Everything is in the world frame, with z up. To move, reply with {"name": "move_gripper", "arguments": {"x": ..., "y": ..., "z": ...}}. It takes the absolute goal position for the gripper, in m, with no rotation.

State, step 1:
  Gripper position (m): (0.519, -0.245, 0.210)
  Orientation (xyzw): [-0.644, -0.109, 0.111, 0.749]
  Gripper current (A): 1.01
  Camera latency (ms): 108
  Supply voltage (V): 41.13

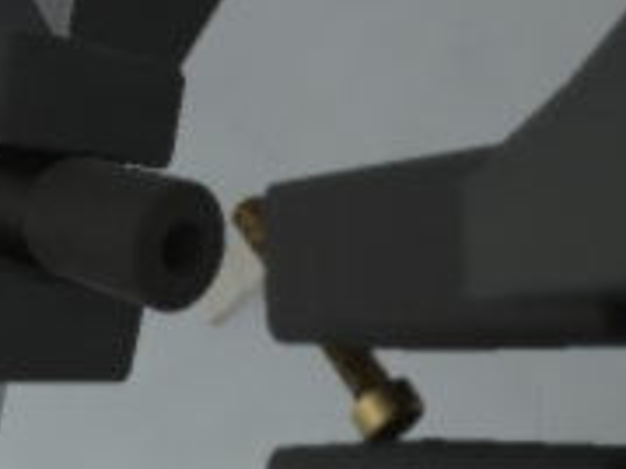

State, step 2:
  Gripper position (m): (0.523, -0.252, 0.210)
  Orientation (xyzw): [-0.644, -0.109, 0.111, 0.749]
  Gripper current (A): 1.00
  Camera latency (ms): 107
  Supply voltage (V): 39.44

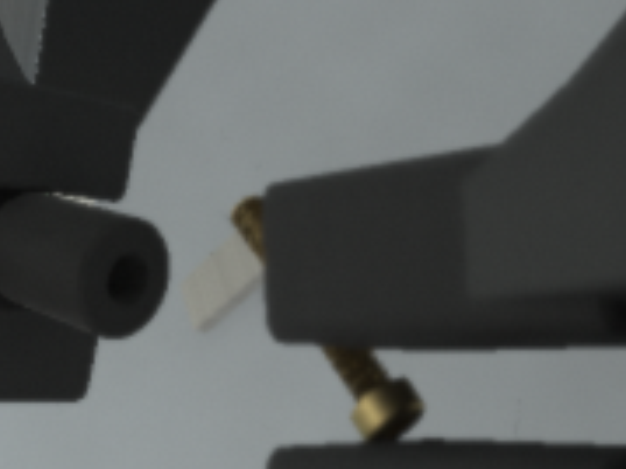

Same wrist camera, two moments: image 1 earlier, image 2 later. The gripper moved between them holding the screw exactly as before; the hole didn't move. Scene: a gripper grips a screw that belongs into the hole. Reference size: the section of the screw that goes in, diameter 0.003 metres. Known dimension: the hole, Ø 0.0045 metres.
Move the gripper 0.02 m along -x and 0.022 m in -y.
{"name": "move_gripper", "arguments": {"x": 0.503, "y": -0.274, "z": 0.210}}

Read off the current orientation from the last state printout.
[-0.644, -0.109, 0.111, 0.749]

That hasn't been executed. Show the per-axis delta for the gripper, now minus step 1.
(0.004, -0.007, 0.000)
